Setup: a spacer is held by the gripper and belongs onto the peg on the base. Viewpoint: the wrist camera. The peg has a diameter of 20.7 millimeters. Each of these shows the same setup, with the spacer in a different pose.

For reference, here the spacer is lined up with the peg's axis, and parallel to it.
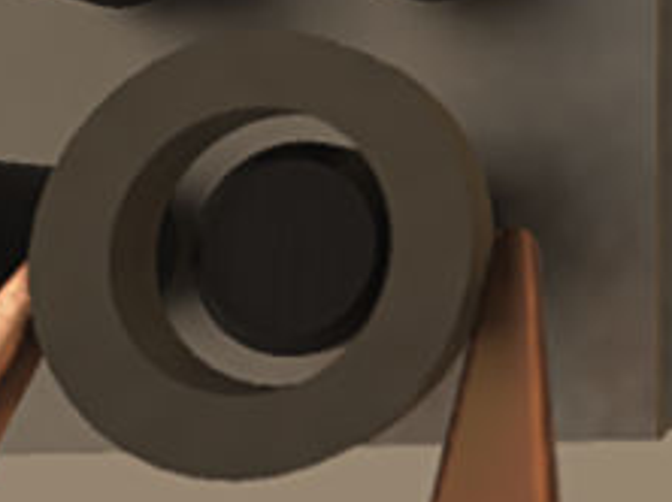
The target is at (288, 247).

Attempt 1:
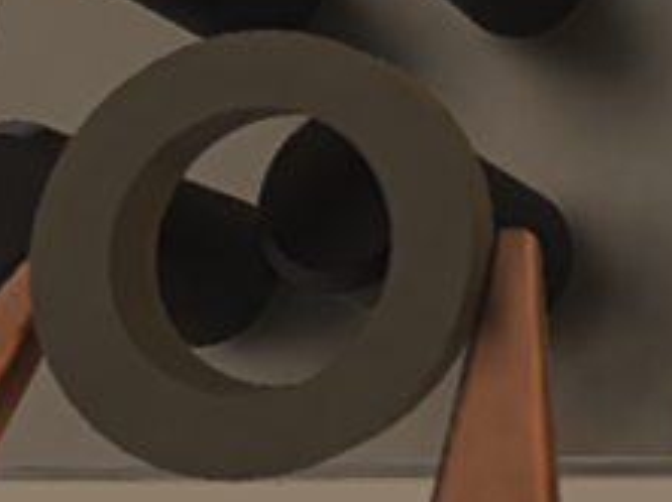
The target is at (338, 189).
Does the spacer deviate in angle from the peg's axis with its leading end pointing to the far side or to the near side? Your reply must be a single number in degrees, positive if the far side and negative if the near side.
13
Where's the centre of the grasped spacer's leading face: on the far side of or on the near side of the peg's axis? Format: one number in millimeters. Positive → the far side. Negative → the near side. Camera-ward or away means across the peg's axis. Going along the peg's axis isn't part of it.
-2.6
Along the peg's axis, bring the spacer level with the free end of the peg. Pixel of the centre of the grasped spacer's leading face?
(328, 261)
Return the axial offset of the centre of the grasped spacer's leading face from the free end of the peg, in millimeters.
7.4 mm

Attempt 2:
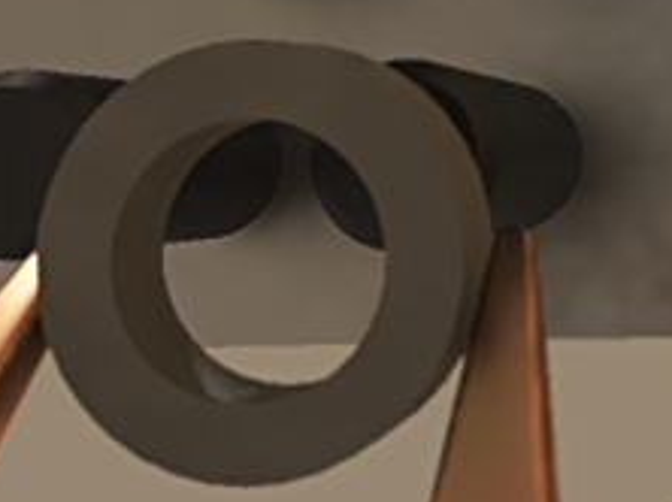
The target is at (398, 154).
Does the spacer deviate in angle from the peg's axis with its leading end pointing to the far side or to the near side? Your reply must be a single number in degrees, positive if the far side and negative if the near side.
-2
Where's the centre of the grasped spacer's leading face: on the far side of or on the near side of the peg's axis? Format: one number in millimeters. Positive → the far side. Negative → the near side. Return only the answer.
6.5
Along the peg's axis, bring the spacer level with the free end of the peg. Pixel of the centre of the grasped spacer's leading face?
(338, 241)
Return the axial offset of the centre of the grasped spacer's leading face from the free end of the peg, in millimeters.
11.0 mm

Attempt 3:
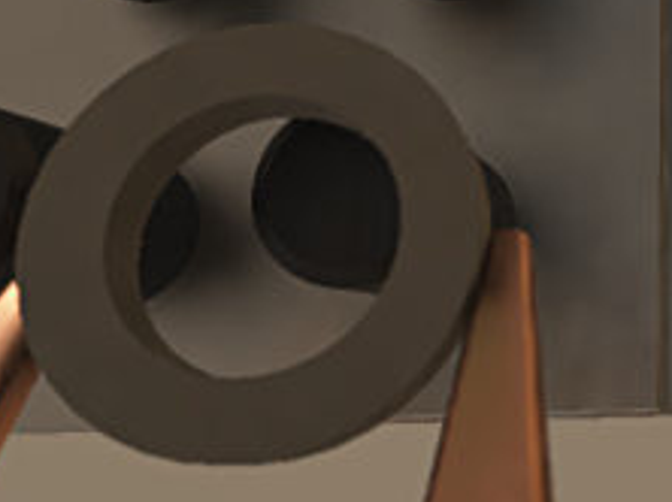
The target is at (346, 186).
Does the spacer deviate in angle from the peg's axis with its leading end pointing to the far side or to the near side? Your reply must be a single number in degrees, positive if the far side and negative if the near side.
2
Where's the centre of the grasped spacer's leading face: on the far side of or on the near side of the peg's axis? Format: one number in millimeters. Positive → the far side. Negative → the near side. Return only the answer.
0.8
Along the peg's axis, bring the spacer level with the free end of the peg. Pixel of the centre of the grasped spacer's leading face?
(310, 252)
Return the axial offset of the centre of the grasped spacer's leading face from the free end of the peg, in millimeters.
8.9 mm

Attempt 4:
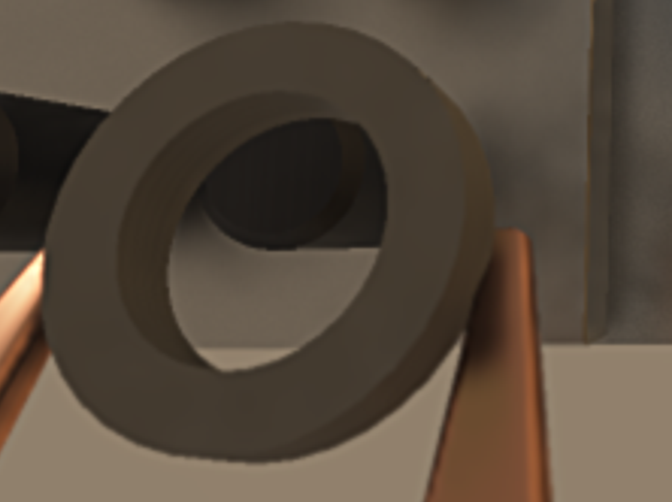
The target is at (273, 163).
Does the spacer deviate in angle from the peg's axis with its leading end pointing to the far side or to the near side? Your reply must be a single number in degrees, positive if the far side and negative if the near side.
-7
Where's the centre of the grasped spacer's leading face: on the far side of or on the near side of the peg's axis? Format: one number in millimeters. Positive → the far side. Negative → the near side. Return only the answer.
-16.0
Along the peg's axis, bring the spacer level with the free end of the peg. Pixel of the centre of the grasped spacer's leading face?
(396, 242)
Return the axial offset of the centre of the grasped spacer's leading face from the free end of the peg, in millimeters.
28.8 mm

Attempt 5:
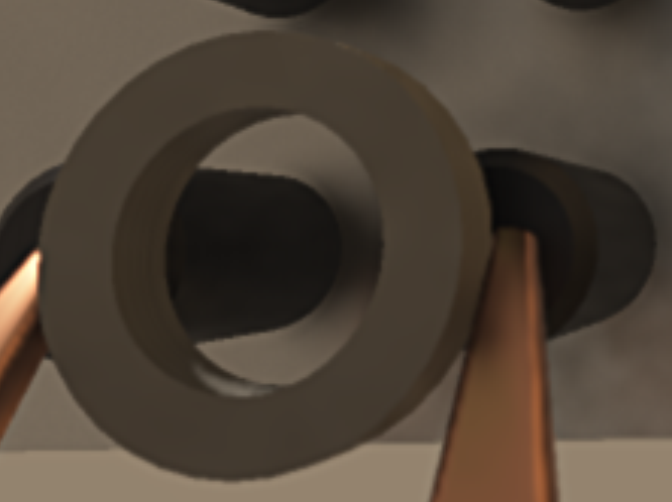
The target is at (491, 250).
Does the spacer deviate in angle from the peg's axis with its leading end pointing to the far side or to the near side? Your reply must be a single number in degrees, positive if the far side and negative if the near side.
-4
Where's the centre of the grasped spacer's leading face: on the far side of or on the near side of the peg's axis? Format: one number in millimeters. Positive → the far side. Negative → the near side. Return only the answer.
17.5
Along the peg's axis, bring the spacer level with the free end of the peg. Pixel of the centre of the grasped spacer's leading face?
(317, 246)
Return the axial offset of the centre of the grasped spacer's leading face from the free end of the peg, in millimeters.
6.0 mm

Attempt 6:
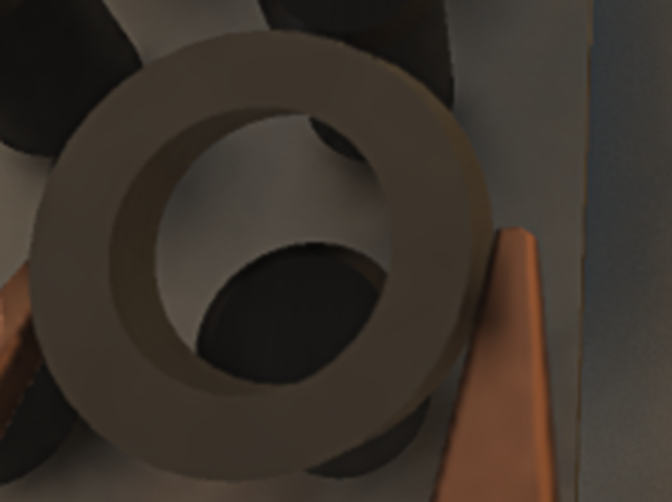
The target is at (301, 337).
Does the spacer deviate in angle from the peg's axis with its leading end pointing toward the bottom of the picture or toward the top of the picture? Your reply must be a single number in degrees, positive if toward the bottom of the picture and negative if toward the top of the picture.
-15
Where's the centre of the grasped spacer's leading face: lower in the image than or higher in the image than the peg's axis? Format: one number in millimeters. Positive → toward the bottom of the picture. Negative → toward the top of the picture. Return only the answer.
-6.3
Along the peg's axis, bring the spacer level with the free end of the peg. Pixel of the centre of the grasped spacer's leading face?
(306, 275)
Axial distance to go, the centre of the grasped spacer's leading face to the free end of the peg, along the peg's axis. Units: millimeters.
Can't tell exactly from nearly end-on: probably 8 to 23 mm. A look from the side would help.

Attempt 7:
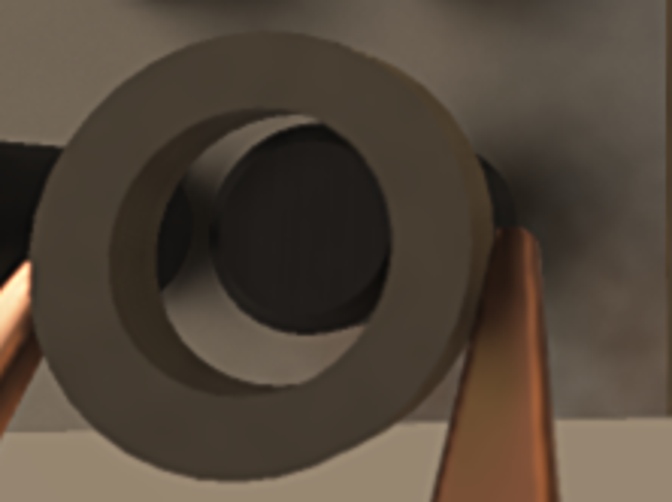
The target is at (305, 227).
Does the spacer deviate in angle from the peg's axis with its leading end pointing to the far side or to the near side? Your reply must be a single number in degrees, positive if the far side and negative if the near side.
0
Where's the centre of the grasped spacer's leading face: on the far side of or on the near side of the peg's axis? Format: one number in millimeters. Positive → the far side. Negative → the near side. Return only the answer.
1.1
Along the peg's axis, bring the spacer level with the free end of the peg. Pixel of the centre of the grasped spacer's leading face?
(293, 247)
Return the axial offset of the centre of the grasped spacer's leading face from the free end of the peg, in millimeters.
1.3 mm
